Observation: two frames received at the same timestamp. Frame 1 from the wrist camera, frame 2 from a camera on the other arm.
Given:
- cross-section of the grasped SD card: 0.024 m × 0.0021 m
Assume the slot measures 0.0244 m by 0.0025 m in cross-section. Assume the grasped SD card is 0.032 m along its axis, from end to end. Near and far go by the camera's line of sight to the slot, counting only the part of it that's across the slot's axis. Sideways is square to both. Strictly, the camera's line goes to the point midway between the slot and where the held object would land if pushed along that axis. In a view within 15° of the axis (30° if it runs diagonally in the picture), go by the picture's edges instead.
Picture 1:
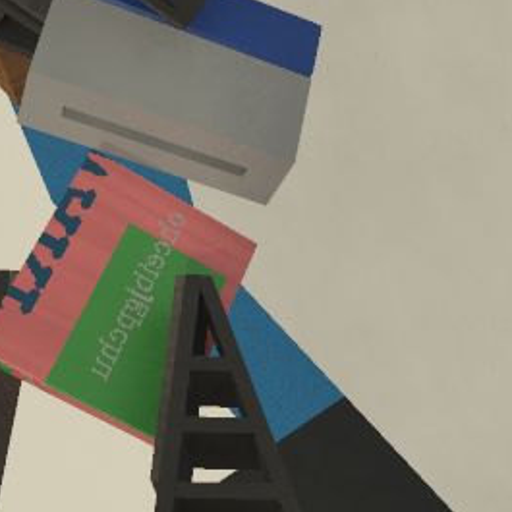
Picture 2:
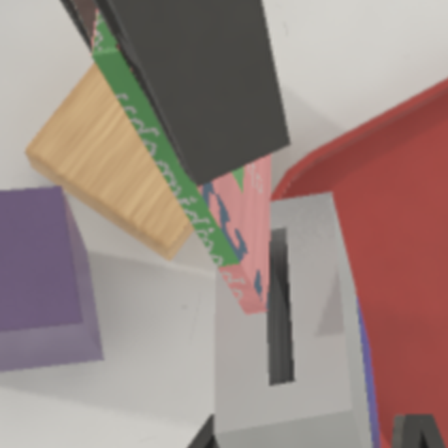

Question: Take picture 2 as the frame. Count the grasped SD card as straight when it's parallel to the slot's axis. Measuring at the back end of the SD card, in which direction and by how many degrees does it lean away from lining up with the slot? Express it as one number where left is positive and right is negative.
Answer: +8°
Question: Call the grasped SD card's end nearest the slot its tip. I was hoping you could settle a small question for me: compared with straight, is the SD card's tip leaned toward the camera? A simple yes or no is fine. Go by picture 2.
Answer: No
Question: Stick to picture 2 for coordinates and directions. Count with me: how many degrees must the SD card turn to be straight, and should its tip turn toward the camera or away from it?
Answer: 10 degrees, toward the camera.
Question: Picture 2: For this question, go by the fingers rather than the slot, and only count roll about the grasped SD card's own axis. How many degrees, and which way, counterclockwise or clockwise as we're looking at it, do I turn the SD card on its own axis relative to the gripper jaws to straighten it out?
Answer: 29 degrees counterclockwise
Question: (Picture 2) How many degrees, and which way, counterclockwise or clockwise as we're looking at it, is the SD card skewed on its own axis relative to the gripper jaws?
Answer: 29 degrees clockwise
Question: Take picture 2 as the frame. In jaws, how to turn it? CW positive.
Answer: -29°
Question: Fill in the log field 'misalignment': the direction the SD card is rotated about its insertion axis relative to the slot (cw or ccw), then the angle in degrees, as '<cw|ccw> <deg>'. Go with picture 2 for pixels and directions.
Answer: cw 6
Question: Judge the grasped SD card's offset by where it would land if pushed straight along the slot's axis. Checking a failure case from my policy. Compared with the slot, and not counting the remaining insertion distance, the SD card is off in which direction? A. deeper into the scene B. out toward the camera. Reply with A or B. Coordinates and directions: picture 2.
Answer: A
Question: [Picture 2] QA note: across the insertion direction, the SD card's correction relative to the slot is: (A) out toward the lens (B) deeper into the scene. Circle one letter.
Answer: A
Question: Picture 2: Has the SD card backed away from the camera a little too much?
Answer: Yes
